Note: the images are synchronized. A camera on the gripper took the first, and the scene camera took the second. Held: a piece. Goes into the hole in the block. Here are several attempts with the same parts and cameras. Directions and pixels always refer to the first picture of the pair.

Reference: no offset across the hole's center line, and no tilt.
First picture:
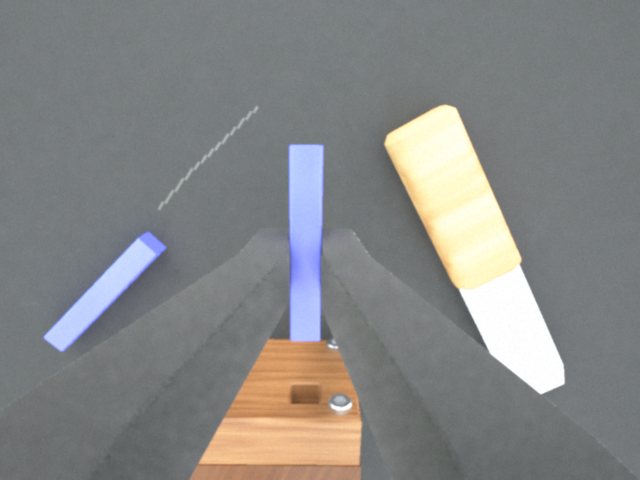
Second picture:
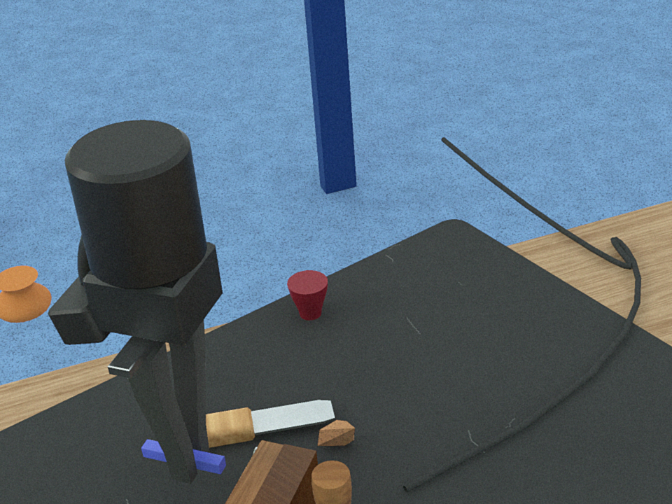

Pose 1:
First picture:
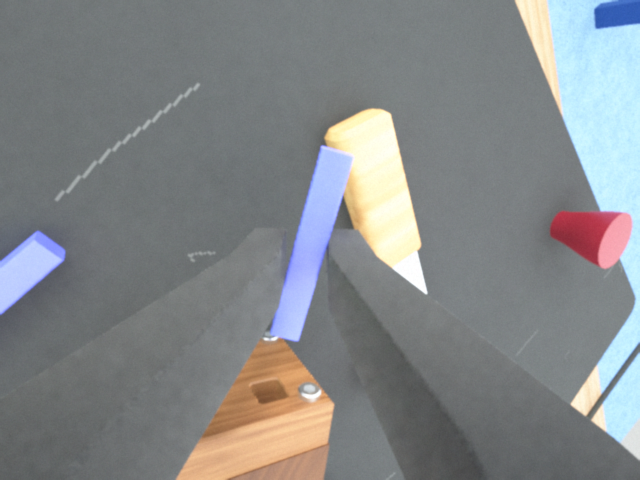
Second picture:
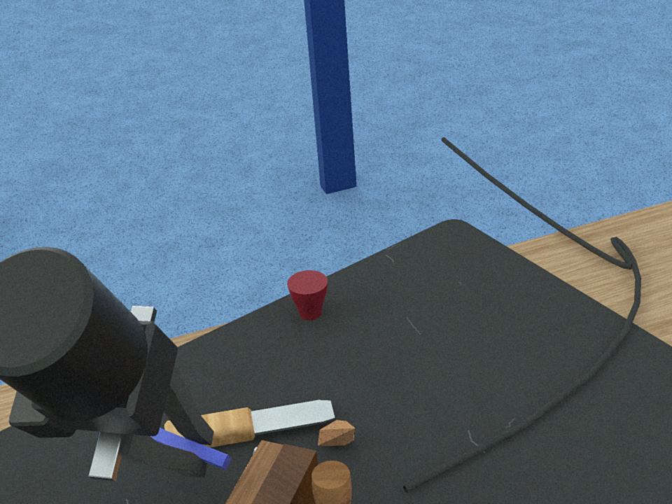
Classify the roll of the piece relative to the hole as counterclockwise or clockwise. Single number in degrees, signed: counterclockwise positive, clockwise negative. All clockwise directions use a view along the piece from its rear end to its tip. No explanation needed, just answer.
-29

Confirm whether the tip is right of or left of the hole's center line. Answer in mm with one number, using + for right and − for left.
+3

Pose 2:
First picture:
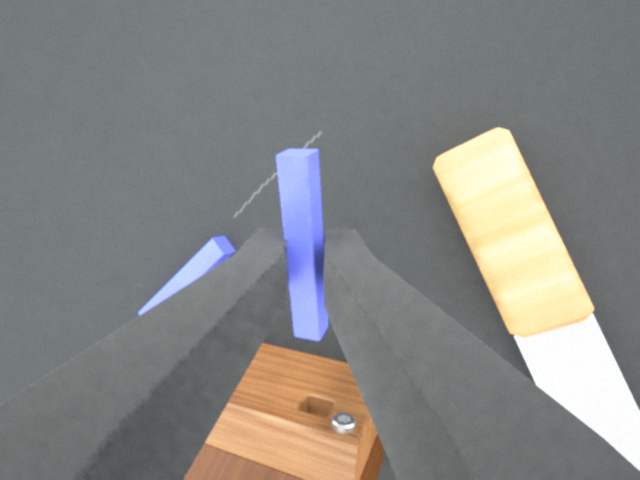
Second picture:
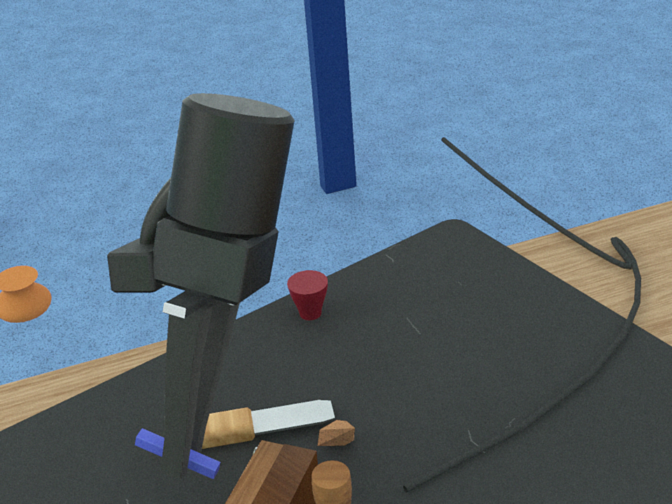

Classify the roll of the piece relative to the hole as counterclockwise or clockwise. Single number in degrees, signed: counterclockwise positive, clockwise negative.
+1

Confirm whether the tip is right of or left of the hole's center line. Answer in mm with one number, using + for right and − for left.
-3

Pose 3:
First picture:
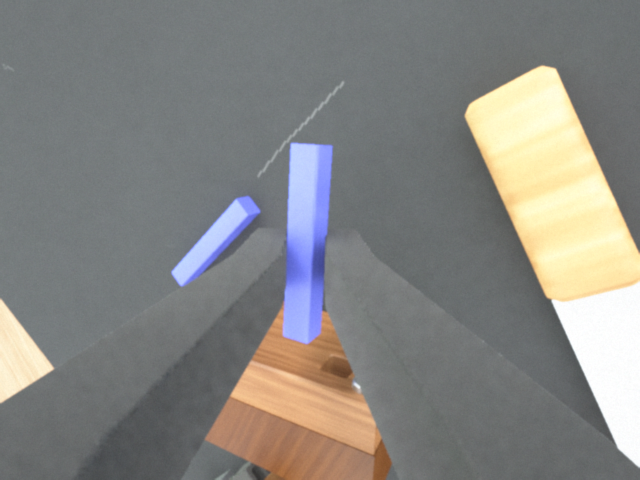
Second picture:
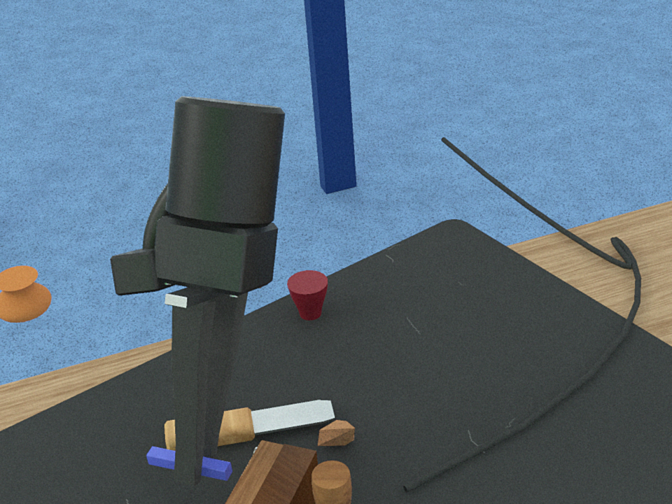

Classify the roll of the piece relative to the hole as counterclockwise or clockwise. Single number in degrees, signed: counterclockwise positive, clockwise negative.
-1

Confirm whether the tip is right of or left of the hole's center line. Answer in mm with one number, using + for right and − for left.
-11
